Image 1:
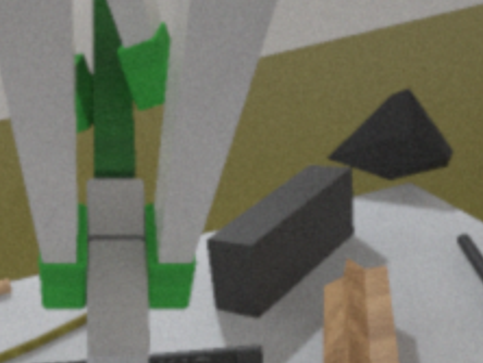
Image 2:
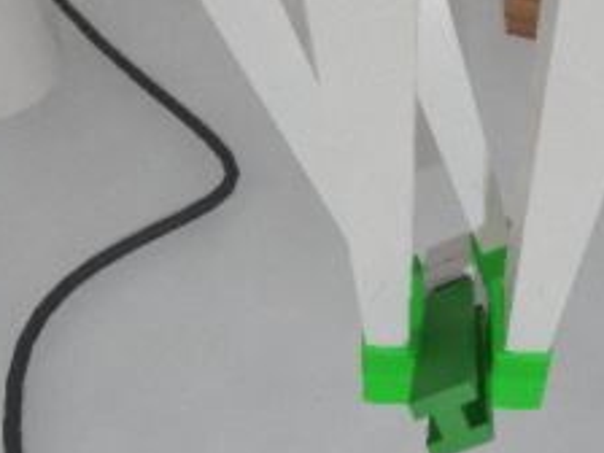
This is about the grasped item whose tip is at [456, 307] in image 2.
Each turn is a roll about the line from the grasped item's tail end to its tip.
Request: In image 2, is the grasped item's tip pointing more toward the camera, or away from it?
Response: Away
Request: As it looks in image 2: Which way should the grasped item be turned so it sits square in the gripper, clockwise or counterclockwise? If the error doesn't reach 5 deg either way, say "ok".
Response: Clockwise
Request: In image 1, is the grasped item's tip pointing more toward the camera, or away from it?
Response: Toward
